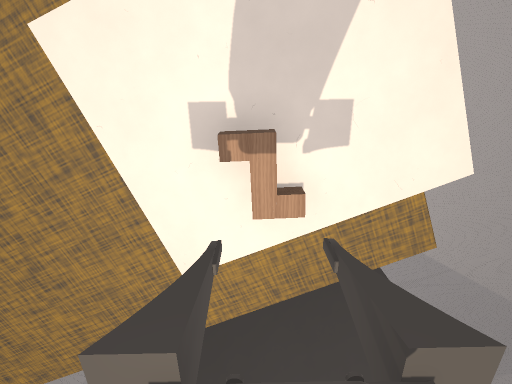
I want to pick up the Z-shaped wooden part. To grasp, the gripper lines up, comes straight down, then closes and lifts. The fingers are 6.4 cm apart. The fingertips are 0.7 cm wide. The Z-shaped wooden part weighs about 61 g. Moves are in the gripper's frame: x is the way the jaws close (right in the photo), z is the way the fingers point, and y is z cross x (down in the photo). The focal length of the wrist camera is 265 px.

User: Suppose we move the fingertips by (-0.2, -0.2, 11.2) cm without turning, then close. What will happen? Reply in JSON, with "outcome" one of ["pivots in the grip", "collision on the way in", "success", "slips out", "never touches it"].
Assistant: {"outcome": "never touches it"}
